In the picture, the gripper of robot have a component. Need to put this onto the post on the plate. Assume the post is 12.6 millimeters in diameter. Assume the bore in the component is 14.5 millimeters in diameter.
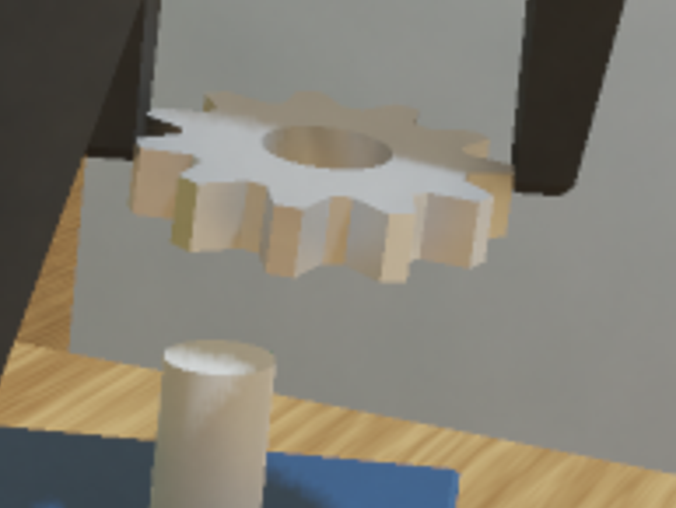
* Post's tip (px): x=220, y=357
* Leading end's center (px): x=318, y=211
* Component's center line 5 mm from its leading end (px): x=324, y=168
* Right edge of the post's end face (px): x=275, y=360
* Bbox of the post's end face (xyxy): [163, 340, 275, 375]
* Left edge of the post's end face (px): x=164, y=353
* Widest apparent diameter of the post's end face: 112 px
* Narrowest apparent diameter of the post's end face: 34 px
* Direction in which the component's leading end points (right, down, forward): [-0.15, 0.97, 0.17]
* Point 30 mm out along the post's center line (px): x=244, y=98
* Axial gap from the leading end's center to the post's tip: 20 mm
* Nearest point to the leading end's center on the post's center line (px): x=236, y=183
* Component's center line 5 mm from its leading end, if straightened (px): x=323, y=167
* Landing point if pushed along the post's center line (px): x=301, y=391
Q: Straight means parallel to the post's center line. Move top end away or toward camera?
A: away
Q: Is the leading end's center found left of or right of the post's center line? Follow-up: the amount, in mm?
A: 9 mm right
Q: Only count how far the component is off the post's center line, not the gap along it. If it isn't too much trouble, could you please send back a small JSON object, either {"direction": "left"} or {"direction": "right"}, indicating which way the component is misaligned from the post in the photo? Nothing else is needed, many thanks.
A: {"direction": "right"}
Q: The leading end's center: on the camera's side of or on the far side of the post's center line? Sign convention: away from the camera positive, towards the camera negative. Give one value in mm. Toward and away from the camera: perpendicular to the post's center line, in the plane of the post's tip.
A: -10
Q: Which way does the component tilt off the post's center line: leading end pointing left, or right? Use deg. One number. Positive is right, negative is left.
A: -1.6
